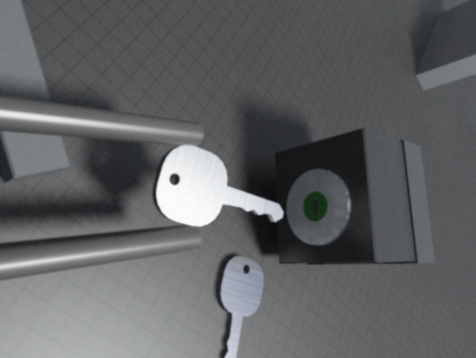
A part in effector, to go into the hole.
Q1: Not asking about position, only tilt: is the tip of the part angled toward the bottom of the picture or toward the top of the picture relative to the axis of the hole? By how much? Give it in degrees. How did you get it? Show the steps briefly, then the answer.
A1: Tip at (280, 214)
50 mm back along its center line: (164, 176)
If it were straight, that would be at (165, 203)
The difference has a component of 26.9 px toward the top of the picture
At about 3.39 px/mm, that's 26.9 / 3.39 = 7.9 mm
Its rear end leans asin(7.9 / 50) = 9° that way, so its tip points toward the bottom of the picture
Answer: down, 9°
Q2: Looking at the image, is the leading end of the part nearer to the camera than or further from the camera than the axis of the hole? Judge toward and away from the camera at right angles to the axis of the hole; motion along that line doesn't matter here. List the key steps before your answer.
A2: Tip at (280, 214), hole at (315, 206)
Gap along the axis ≈ 22.4 mm
Pushed straight in, it lands at (316, 218)
Its miss has a component of 2.4 px nearer to the camera
Scale that way ≈ 1.94 px/mm
Offset = 2.4 / 1.94 = 1.2 mm
Answer: nearer
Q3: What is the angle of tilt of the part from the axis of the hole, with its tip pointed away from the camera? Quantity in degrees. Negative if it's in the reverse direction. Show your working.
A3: If it were straight, the part would be seen about 42° from end-on
It's seen about 47° from end-on
Its rear end leans 47 - 42 = 5° further from the camera, so its tip points nearer to the camera
Answer: -5
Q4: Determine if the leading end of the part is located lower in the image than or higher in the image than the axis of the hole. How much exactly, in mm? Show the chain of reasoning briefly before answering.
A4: Tip at (280, 214), hole at (315, 206)
Gap along the axis ≈ 22.4 mm
Pushed straight in, it lands at (316, 218)
Its miss has a component of 11.3 px toward the bottom of the picture
Scale that way ≈ 2.41 px/mm
Offset = 11.3 / 2.41 = 4.7 mm
Answer: lower, 4.7 mm
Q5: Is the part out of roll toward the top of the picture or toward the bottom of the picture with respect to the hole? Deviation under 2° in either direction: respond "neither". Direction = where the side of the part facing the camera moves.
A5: down
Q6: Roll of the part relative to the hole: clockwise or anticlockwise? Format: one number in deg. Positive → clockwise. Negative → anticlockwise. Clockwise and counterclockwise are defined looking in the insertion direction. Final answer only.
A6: 10
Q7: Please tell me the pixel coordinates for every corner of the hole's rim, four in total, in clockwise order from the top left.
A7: (312, 198), (317, 197), (318, 214), (313, 215)
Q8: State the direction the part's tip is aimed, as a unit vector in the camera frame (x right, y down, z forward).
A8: [0.75, 0.29, 0.59]
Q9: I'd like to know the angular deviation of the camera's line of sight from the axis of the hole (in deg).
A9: 37°
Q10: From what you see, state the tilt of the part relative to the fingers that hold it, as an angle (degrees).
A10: 18°
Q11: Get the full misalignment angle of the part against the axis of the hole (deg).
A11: 10°
